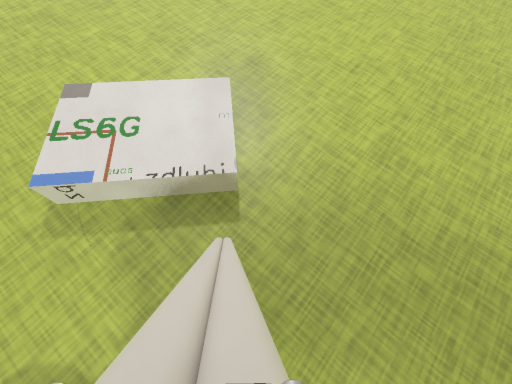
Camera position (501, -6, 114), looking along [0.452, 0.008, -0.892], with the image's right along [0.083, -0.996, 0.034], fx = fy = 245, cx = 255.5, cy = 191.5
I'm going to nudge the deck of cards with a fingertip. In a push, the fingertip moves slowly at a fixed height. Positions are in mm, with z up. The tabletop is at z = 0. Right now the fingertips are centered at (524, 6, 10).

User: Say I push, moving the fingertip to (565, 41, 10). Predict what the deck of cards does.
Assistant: It slides along with almost no turn.

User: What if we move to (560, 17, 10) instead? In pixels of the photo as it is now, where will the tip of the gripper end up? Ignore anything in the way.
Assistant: (212, 176)
